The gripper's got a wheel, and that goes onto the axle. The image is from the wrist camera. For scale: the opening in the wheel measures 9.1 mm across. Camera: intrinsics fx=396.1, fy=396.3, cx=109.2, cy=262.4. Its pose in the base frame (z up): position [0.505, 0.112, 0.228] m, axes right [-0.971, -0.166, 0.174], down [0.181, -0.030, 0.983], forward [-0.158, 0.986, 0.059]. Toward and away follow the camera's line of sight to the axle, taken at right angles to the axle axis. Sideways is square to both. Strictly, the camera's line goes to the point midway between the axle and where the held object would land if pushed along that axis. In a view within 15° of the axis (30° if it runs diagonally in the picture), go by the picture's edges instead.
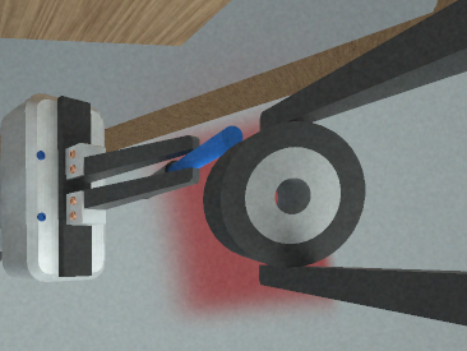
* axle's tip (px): x=232, y=137
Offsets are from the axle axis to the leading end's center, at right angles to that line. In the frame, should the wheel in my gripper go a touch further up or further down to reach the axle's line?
up
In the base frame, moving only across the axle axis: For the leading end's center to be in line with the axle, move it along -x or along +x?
+x
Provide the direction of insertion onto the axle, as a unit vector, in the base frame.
[0.00, 1.00, 0.00]
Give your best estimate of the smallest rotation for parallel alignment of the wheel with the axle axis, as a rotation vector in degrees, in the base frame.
[4, 0, -10]
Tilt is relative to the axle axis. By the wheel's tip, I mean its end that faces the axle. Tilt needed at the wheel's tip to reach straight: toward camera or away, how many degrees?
Toward, 11.1°
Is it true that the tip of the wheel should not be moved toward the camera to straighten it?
No
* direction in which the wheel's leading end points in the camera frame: [0.00, -0.13, 0.99]
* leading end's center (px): x=262, y=198
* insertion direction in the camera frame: [-0.17, -0.03, 0.99]
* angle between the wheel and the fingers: 23.6°
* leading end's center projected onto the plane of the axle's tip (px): x=246, y=202
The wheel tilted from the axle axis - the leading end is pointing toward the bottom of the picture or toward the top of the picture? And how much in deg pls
1.7° up
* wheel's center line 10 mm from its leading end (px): x=276, y=197
